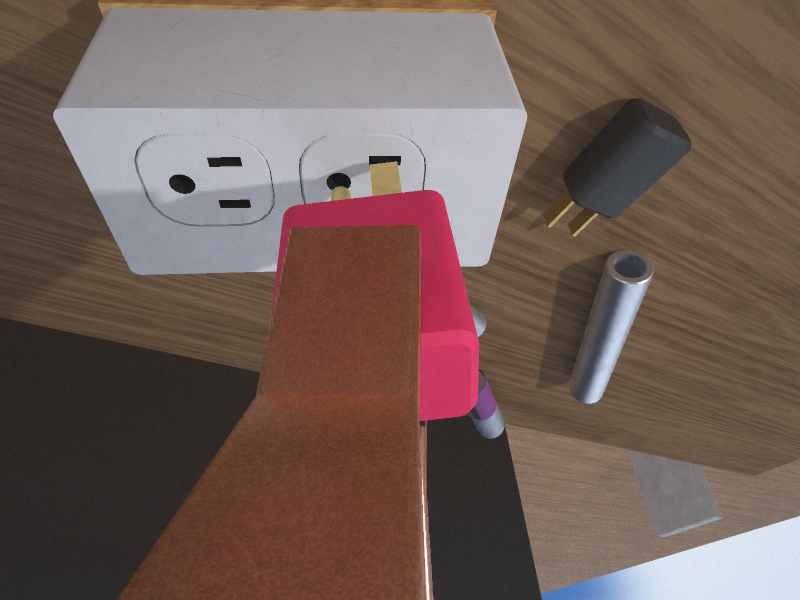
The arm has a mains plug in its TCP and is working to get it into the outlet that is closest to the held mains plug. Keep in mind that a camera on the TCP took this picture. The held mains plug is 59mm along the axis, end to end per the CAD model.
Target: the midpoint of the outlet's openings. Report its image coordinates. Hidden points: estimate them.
(363, 182)
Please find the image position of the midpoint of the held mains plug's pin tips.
(365, 191)
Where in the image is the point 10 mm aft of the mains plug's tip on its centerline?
(366, 215)
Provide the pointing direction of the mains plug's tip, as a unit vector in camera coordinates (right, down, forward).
[-0.08, -0.70, 0.71]
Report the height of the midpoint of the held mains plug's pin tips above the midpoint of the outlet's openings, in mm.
3 mm
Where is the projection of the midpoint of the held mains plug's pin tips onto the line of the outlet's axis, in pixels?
(363, 191)
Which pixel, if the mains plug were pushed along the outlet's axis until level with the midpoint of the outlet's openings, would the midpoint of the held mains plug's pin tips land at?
(364, 181)
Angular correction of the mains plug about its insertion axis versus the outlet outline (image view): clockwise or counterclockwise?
clockwise
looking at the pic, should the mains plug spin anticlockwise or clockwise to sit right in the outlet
clockwise
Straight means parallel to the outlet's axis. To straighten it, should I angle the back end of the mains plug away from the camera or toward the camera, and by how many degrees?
Away from the camera, 8 degrees
